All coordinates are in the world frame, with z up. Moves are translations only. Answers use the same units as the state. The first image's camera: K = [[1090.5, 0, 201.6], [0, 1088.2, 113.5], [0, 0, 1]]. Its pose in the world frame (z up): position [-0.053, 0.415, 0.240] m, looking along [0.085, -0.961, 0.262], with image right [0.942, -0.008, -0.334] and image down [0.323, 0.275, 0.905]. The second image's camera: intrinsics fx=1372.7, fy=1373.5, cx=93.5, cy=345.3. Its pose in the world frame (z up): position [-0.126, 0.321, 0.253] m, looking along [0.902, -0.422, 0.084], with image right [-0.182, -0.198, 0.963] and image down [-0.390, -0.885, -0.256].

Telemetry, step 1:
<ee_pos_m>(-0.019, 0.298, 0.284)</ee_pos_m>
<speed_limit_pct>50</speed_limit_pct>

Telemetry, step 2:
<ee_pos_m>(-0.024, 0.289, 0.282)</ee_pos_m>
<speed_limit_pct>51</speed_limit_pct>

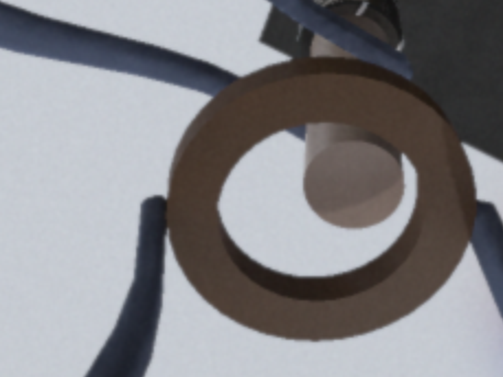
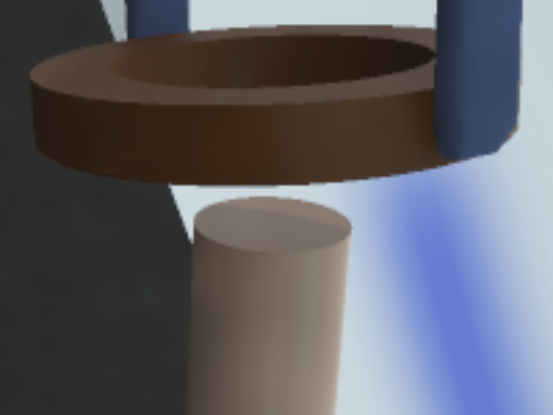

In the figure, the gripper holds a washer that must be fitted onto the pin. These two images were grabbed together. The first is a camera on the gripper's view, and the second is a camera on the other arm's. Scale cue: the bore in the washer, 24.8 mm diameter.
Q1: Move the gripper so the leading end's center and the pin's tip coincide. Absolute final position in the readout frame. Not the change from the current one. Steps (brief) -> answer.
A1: Now at (-0.024, 0.289, 0.282)
Move by (0.007, -0.010, 0.001)
x: -0.024 + 0.007 = -0.017
y: 0.289 - 0.010 = 0.279
z: 0.282 + 0.001 = 0.283
Answer: (-0.017, 0.279, 0.283)
